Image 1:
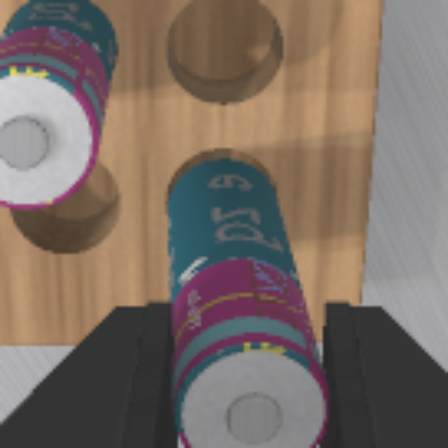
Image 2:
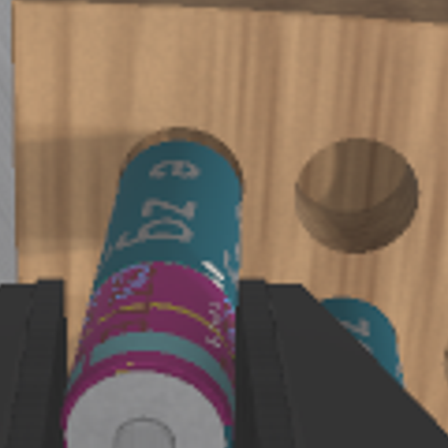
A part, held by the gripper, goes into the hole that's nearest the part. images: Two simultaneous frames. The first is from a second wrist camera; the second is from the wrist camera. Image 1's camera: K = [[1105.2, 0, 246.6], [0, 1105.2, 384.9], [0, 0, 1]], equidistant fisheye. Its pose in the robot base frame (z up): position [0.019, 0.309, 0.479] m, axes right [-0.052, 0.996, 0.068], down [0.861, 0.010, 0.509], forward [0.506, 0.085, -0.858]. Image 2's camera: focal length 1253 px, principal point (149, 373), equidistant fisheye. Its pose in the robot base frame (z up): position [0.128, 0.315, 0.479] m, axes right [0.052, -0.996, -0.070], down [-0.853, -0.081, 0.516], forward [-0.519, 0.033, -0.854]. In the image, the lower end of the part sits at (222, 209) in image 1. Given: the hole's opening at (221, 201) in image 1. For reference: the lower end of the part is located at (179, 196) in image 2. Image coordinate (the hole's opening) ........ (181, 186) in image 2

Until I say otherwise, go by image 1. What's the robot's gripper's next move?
It's lined up and straight, so guide it straight in.
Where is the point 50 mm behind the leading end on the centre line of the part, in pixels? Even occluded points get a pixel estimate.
(253, 414)
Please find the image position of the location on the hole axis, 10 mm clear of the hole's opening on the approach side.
(225, 230)
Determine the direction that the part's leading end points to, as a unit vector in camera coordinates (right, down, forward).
[-0.07, -0.51, 0.86]
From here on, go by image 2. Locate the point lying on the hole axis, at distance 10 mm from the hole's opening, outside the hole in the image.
(176, 220)
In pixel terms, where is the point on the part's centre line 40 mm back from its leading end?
(154, 376)
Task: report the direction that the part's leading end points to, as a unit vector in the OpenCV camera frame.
[0.08, -0.52, 0.85]
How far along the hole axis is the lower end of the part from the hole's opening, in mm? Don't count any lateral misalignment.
3.1 mm
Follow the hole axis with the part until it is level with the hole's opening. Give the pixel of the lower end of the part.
(181, 186)
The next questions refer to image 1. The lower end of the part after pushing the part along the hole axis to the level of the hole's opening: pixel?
(221, 201)
